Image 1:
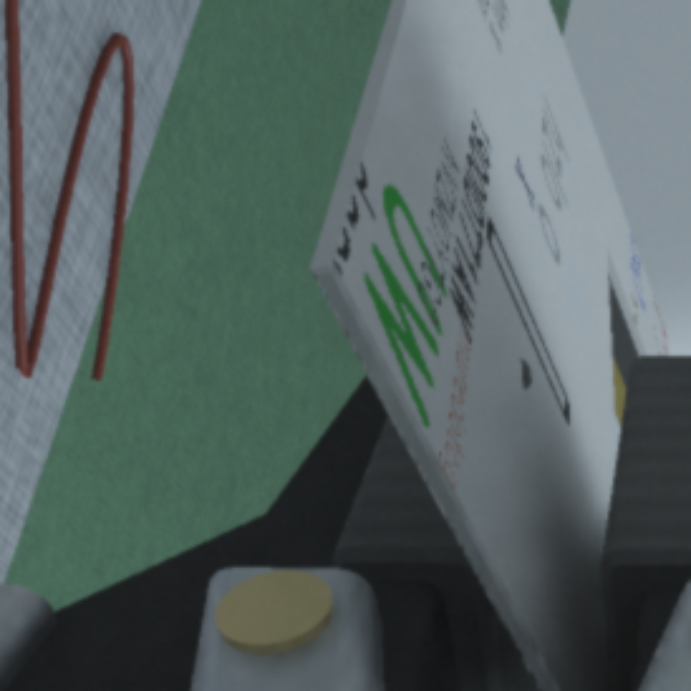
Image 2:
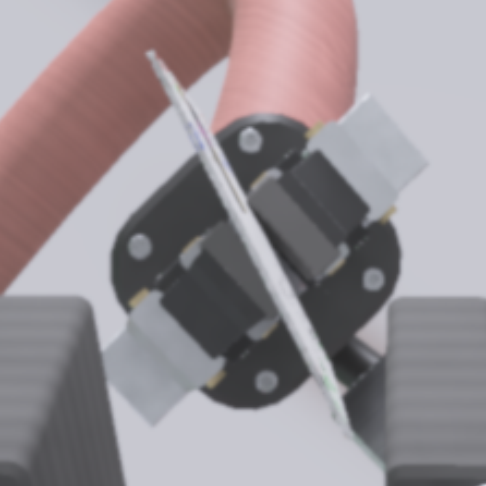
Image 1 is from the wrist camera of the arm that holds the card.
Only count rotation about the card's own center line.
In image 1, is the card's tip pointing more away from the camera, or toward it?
away
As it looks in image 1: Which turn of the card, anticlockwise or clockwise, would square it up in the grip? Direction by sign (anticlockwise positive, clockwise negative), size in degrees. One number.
-15.4
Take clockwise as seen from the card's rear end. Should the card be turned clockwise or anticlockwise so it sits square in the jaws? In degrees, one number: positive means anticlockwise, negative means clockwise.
-15.4
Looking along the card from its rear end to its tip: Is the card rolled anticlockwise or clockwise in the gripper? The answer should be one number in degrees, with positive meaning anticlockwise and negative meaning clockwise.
15.4
